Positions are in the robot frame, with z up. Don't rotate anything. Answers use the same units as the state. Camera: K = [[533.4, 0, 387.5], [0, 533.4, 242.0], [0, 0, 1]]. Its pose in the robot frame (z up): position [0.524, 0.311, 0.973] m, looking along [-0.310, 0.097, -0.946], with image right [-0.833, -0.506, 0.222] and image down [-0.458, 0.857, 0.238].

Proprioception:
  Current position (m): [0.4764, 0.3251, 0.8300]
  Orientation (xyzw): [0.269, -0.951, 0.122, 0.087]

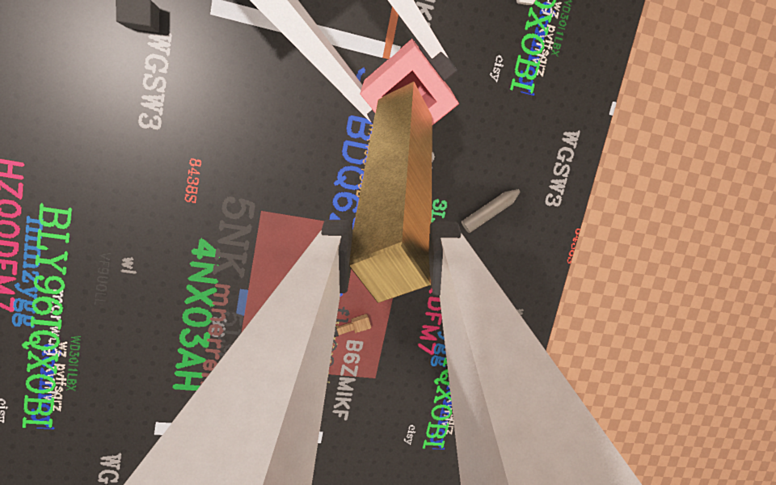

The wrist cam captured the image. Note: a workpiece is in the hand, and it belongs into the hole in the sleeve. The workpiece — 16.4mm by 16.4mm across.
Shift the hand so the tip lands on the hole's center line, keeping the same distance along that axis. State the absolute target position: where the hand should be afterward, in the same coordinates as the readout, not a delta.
[0.4756, 0.3230, 0.8307]
